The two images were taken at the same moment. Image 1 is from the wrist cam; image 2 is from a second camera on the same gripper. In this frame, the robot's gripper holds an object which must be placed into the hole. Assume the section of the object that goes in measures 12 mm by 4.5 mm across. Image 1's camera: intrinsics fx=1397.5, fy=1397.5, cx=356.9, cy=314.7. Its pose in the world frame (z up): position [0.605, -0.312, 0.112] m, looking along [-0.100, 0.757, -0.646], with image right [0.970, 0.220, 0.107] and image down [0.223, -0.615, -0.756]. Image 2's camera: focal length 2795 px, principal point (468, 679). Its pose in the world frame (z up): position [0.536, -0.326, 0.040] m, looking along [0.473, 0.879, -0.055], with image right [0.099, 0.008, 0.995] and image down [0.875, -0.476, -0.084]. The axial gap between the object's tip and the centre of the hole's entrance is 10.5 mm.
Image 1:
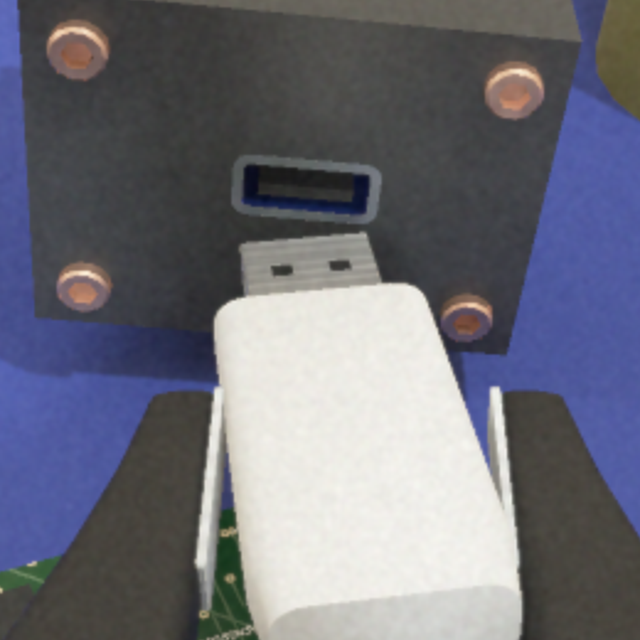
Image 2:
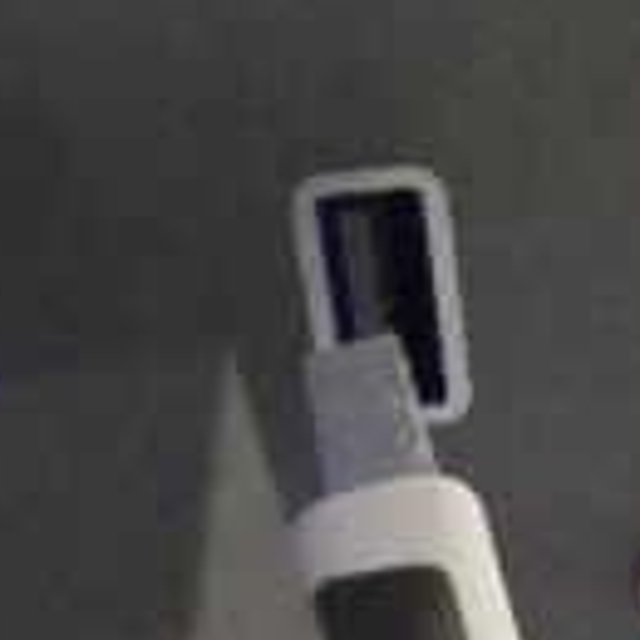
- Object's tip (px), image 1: (304, 257)
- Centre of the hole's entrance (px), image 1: (305, 189)
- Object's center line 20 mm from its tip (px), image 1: (333, 379)
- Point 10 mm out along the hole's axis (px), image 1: (303, 251)
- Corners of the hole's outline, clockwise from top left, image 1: (244, 162), (371, 174), (365, 216), (241, 205)
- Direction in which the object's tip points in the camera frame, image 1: [-0.15, -0.54, 0.83]
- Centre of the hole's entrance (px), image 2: (383, 302)
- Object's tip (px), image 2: (374, 434)
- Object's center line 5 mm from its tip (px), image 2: (391, 510)
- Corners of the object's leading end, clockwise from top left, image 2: (296, 353), (394, 327), (448, 510), (356, 534)
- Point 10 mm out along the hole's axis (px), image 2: (381, 424)
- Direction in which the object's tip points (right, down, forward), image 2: [-0.17, -0.74, 0.65]
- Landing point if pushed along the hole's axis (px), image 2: (377, 305)
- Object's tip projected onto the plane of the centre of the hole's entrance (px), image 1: (307, 192)

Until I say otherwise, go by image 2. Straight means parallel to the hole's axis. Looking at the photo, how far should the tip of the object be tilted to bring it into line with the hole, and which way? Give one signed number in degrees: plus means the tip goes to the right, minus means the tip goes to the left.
9°

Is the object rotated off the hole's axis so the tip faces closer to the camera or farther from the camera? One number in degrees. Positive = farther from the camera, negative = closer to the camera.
-7

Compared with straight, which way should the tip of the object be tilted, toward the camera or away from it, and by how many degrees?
Away from the camera, 7°

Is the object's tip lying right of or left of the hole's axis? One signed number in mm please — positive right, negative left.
0

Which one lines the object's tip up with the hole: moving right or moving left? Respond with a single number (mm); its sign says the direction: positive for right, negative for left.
0

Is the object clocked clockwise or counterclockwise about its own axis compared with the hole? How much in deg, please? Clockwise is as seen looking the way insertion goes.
6° counterclockwise
